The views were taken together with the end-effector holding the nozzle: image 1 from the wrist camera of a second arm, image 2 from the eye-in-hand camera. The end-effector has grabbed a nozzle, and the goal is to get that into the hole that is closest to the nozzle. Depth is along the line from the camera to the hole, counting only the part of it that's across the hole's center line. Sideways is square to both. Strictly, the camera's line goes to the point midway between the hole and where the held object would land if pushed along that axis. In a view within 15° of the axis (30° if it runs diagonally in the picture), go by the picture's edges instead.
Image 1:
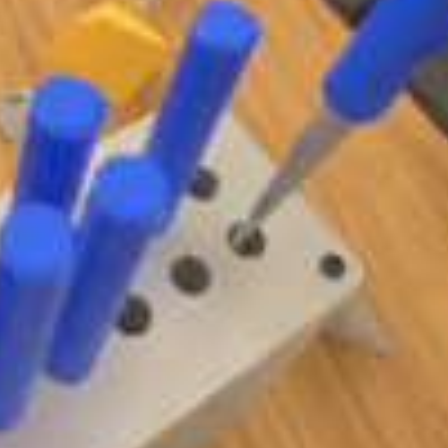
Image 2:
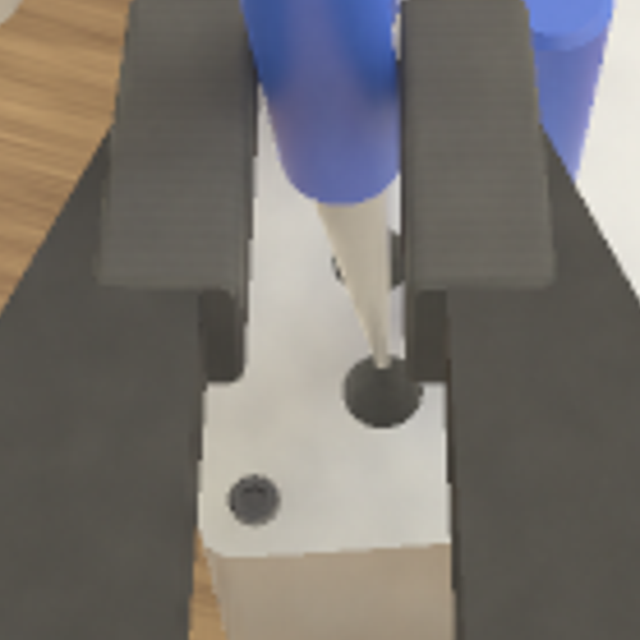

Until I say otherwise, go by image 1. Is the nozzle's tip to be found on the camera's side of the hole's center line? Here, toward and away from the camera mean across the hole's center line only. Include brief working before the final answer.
Image 1: leading end at (234, 245), hole at (246, 239)
Image 2: leading end at (382, 361), hole at (382, 391)
Let g be the gap along the axis, d the offset away from image 1's camera, and s the offset to the right in image 1
s ≈ -1.3 mm
In image 1 it looks -2.2 mm out along the axis: 0.53 g + 0.85 d + 0.01 s = -2.2
In image 2 it looks 2.9 mm out along the axis: 0.29 g - 0.84 d - 0.45 s = 2.9
Solving: g = 0.2 mm, d = -2.7 mm
So: yes
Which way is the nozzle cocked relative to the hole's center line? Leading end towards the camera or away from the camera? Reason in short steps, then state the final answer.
Leading end at (234, 245)
50 mm back along its center line: (339, 113)
If it were straight, that would be at (325, 95)
The difference has a component of 7.6 px towards the camera
At about 5.07 px/mm, that's 7.6 / 5.07 = 1.5 mm
Its tail end leans asin(1.5 / 50) = 2° that way, so its leading end points away from the camera
So: away
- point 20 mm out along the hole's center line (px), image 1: (278, 187)
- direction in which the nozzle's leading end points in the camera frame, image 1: [-0.20, 0.58, 0.79]
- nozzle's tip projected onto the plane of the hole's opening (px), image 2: (382, 362)
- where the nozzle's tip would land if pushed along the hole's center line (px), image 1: (234, 246)
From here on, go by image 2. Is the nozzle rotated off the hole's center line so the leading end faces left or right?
right
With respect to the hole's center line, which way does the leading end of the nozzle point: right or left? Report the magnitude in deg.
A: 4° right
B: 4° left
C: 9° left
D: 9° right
A
